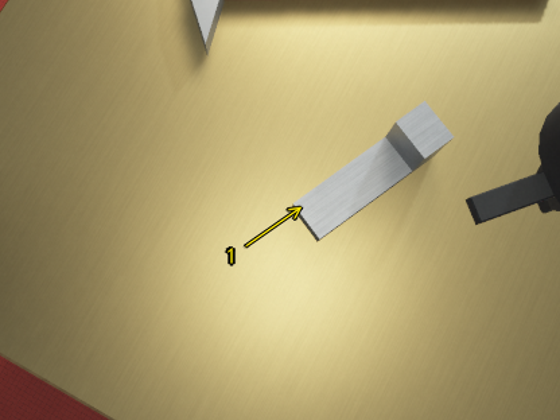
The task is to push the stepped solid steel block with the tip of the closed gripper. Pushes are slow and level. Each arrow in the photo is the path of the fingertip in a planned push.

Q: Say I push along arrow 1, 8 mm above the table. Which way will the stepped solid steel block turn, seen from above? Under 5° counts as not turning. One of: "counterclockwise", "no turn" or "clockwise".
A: no turn
